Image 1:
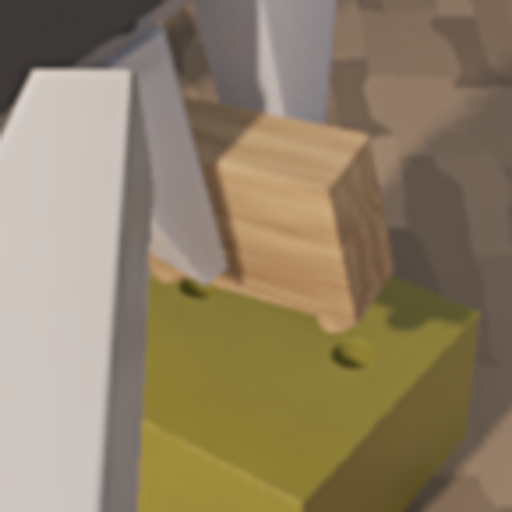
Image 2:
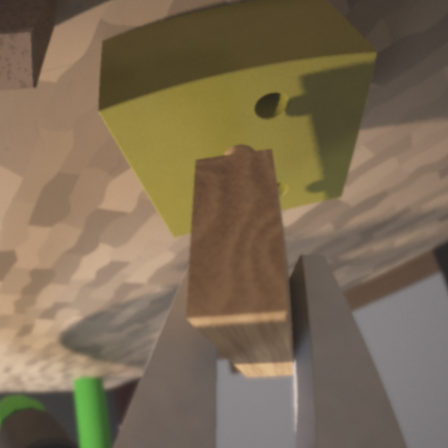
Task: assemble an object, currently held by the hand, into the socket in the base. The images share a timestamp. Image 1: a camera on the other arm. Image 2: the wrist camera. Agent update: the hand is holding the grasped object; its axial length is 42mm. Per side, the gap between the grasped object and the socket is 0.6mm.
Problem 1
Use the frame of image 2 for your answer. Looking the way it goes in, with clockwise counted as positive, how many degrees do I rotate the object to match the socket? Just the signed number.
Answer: +4.1
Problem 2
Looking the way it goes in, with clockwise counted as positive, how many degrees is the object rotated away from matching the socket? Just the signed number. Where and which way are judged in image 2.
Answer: -4.1
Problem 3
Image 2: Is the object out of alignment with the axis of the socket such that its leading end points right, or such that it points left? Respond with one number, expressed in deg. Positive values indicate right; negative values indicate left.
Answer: 10.5
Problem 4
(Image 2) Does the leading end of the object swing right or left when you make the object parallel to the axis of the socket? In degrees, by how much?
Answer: left, 10.5°
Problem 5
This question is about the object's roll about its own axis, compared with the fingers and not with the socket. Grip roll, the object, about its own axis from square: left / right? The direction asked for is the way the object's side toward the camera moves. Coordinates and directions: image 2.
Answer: left
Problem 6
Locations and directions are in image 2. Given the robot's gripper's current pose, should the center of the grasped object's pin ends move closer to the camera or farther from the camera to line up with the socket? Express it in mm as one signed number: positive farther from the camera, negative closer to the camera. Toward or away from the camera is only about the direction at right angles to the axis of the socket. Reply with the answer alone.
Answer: -0.3
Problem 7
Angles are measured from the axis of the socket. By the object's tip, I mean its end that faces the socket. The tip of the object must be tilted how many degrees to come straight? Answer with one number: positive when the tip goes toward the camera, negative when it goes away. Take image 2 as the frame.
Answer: +7.0°
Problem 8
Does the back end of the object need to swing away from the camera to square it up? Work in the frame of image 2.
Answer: Yes
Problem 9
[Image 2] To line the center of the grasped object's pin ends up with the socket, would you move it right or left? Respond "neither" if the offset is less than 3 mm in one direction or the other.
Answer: right
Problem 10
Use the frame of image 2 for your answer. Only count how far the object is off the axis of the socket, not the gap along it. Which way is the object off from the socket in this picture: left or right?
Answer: left
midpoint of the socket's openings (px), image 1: x=273, y=318
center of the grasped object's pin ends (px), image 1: x=252, y=294
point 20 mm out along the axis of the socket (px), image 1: x=274, y=240
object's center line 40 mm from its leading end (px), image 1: x=209, y=138
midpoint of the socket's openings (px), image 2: x=274, y=154
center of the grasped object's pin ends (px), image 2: x=253, y=203
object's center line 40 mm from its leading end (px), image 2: x=259, y=348
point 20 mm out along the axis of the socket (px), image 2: x=295, y=210
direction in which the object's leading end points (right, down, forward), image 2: [0.01, -0.91, 0.41]
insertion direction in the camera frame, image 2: [-0.20, -0.91, 0.35]
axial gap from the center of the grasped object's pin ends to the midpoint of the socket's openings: 13.7 mm
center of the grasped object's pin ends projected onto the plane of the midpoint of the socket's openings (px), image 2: x=241, y=166
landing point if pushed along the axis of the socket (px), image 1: x=252, y=347
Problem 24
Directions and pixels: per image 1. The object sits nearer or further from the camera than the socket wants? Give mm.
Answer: Nearer, 9.2 mm.
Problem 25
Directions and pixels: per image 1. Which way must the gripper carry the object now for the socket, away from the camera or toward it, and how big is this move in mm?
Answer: Away from the camera, 9.2 mm.
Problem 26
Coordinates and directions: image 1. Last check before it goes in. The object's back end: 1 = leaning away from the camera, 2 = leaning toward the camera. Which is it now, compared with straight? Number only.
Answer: 2
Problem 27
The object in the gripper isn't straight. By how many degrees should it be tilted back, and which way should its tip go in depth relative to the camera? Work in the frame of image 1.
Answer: 6.4°, tip toward the camera
